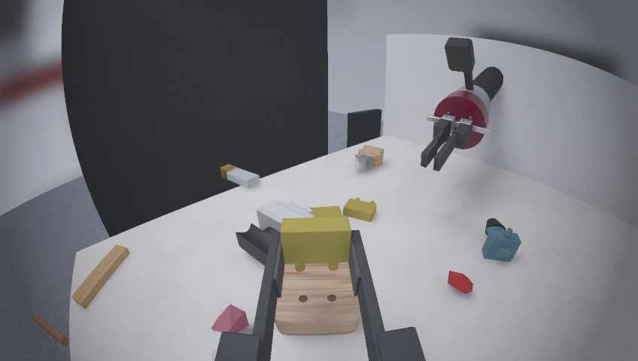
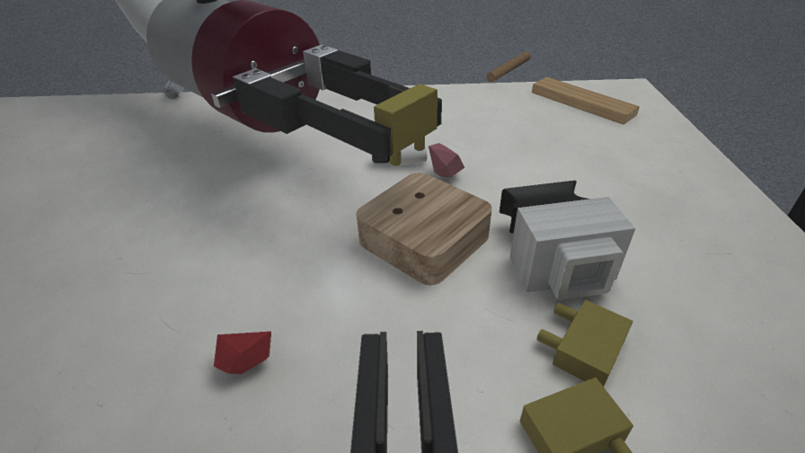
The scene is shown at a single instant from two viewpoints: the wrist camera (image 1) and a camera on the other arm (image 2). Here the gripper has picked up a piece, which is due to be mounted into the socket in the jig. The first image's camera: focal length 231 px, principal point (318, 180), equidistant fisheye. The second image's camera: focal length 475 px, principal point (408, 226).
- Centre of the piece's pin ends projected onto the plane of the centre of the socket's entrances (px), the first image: (317, 298)
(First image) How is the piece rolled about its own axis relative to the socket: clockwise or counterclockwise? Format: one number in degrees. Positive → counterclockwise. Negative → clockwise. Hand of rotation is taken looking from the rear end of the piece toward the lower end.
0
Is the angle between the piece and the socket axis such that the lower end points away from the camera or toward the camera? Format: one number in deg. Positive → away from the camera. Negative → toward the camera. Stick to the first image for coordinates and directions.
0
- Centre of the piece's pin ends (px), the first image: (316, 268)
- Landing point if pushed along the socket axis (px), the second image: (408, 203)
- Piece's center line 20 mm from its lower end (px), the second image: (407, 124)
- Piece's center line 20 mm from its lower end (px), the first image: (316, 245)
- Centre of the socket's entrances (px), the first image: (317, 298)
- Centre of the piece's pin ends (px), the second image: (407, 156)
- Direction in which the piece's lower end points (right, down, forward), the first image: [0.01, 0.90, 0.44]
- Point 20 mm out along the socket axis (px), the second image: (408, 176)
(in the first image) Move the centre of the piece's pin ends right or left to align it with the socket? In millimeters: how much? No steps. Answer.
0 mm
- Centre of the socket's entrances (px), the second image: (408, 203)
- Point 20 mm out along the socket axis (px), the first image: (317, 282)
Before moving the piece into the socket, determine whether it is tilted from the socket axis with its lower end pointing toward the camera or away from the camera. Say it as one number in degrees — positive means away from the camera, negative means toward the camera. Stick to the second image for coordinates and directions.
0
